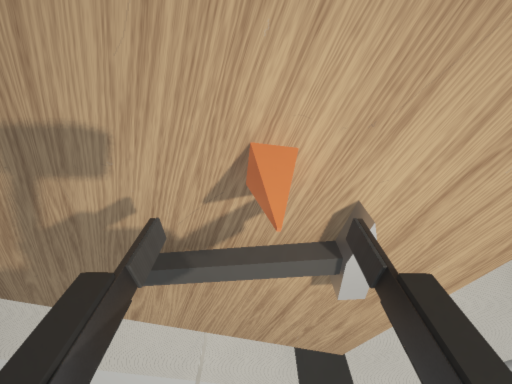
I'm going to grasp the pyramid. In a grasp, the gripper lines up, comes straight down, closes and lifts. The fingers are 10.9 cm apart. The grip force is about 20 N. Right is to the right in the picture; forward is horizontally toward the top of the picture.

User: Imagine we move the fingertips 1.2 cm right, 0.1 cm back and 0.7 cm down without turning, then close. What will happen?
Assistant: It's held firmly, and lifts cleanly.

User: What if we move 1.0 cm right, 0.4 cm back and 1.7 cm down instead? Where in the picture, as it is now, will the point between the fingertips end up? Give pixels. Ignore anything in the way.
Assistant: [270, 214]

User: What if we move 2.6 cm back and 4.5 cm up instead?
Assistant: [255, 336]

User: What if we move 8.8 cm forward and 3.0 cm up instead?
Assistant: [256, 28]

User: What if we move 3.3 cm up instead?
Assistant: [256, 280]
